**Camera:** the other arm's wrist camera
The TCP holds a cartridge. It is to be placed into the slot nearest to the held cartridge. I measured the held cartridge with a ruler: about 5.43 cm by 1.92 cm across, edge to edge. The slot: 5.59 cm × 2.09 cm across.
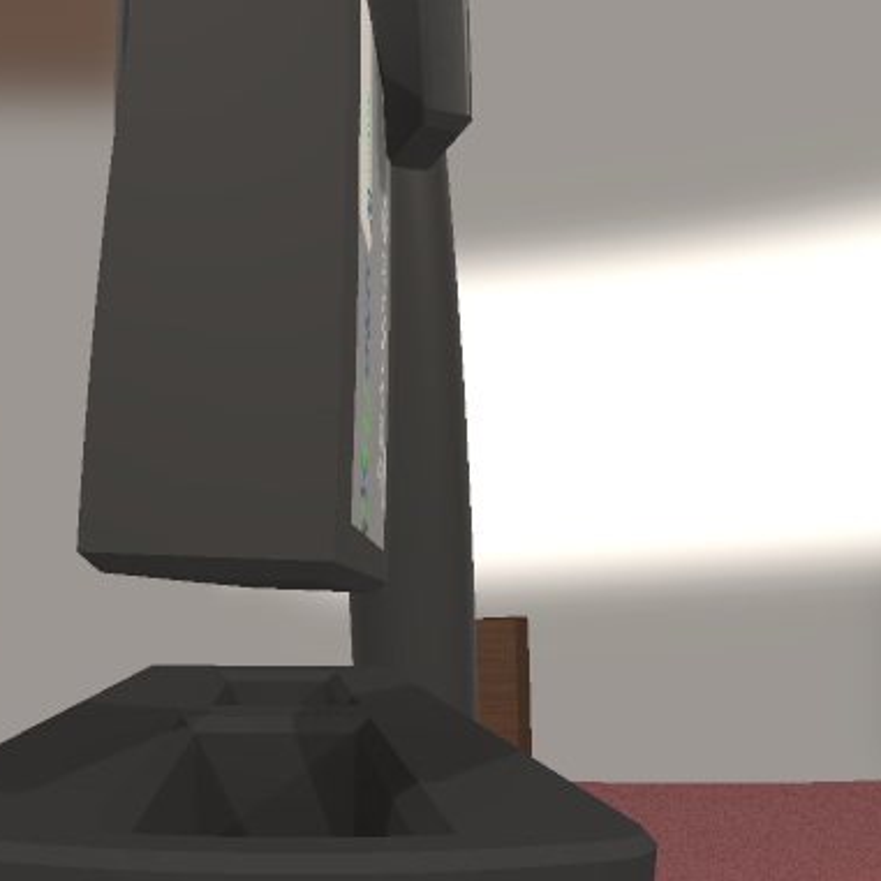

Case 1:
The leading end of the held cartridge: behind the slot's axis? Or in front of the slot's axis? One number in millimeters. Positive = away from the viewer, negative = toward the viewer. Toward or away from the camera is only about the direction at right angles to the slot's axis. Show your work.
Leading end at (273, 585), slot at (273, 756)
Gap along the axis ≈ 16.9 mm
Pushed straight in, it lands at (272, 752)
Its miss has a component of 4.9 px away from the viewer
Scale that way ≈ 1.74 px/mm
Offset = 4.9 / 1.74 = 2.8 mm
=> 2.8
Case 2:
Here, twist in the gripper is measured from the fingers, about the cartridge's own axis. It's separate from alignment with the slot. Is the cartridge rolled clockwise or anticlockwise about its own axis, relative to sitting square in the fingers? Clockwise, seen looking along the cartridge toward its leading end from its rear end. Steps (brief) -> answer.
Across its leading end, its midline runs from (195, 582) to (353, 589)
Square in the fingers, that would run from (193, 581) to (350, 589)
So it's rolled about 25° clockwise
=> Clockwise
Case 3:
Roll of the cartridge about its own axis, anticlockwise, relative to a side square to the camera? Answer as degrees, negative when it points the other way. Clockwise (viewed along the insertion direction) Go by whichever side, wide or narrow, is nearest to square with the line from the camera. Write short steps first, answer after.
Across its leading end, its midline runs from (195, 582) to (353, 589)
Square to the camera, that would run from (192, 582) to (353, 589)
So it's rolled about 11° clockwise
=> -11
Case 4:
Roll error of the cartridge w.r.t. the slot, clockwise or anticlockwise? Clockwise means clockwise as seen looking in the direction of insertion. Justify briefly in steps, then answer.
Across its leading end, its midline runs from (195, 582) to (353, 589)
Matched to the slot, that would run from (192, 582) to (354, 589)
So it's rolled about 11° clockwise
=> Clockwise
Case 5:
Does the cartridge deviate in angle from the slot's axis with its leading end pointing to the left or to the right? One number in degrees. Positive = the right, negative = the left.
-2
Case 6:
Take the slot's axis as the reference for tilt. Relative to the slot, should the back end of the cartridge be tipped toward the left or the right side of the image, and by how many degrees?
Toward the left side, 2 degrees
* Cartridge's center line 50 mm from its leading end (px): (292, 137)
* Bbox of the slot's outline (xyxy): [117, 717, 424, 828]
